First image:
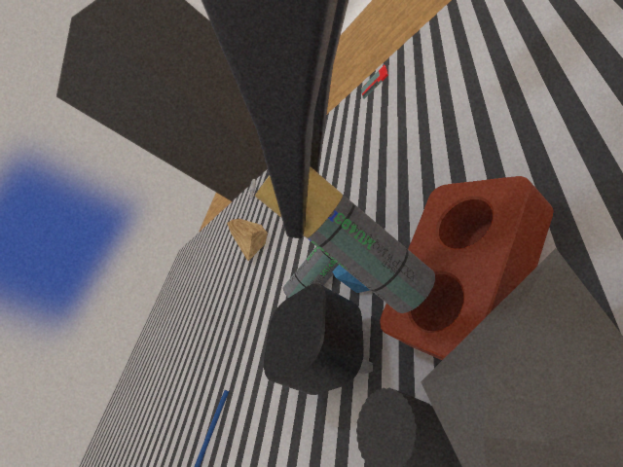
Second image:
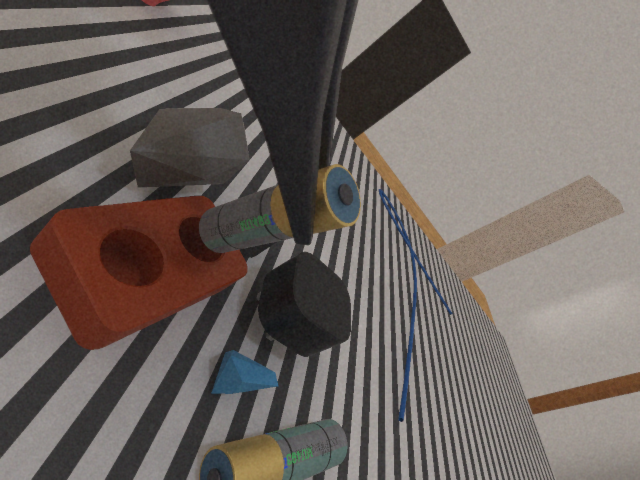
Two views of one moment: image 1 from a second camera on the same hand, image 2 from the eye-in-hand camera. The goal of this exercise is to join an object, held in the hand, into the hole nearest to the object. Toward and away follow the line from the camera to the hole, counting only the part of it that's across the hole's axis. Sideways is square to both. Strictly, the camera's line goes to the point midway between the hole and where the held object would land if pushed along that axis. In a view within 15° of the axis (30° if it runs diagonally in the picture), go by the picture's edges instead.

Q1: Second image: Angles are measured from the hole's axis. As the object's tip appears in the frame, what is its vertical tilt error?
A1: Tip tilted up
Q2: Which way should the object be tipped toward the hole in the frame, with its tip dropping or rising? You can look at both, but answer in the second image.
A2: dropping
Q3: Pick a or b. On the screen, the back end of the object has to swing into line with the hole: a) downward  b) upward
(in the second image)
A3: b
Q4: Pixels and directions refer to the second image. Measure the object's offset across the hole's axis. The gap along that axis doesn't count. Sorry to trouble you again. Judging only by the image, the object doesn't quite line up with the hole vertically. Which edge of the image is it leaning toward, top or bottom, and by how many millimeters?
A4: Bottom, 1.5 mm
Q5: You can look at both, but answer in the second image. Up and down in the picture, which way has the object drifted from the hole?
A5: Down
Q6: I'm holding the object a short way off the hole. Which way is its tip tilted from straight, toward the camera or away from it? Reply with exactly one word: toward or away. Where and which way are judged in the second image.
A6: away
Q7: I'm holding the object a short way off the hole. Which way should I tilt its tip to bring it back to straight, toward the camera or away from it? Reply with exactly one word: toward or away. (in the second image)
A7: toward
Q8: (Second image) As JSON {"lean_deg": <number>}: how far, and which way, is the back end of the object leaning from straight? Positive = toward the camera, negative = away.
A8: {"lean_deg": 16}
